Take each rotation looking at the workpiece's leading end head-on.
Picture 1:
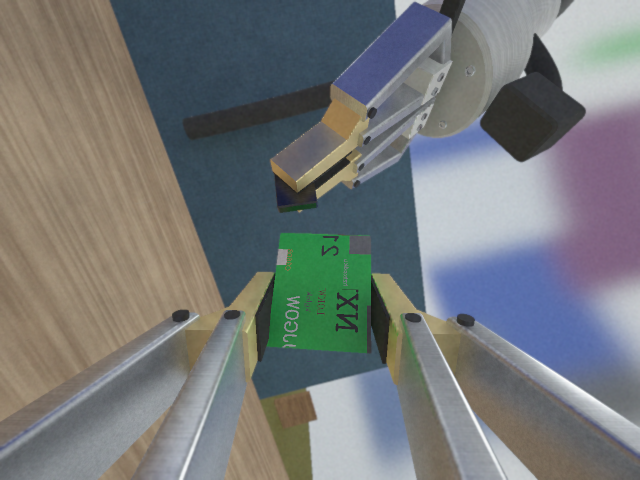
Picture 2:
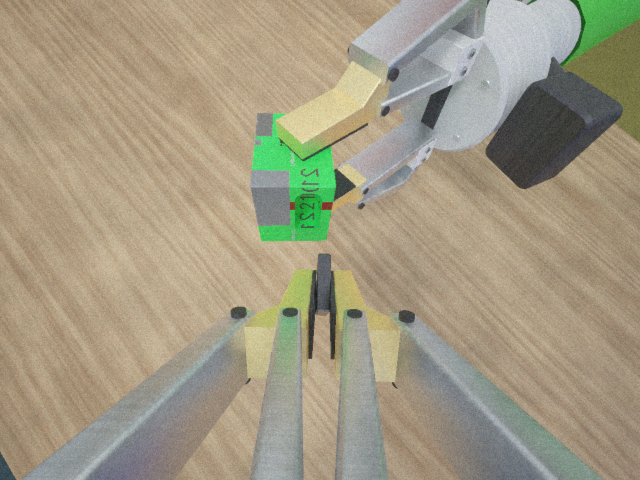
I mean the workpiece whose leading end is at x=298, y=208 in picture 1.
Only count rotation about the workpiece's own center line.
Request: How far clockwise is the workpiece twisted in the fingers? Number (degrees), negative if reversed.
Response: -3
